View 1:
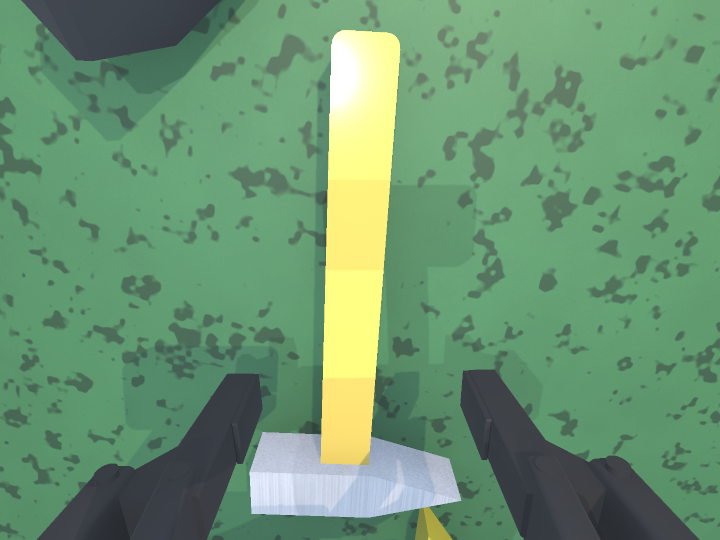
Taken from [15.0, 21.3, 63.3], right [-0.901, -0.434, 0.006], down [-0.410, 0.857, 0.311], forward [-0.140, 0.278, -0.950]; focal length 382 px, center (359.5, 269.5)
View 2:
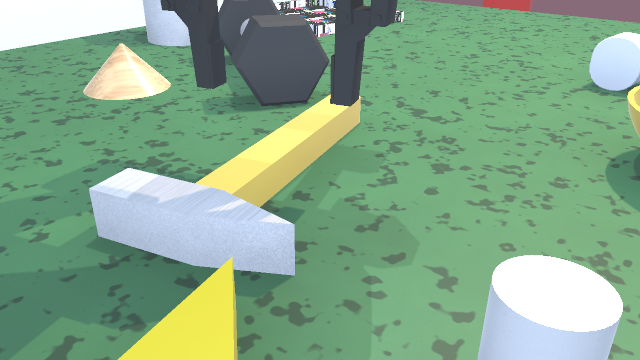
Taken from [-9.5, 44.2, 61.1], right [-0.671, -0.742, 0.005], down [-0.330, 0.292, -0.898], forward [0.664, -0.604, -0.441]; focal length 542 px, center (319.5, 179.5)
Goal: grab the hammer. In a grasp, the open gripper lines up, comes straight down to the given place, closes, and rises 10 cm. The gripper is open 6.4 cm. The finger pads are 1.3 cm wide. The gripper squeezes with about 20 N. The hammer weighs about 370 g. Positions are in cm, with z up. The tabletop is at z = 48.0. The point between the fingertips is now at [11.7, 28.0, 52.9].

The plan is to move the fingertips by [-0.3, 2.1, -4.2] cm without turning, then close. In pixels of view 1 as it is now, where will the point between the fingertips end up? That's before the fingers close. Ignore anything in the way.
[346, 371]

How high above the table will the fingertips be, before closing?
0.8 cm

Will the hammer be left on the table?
No
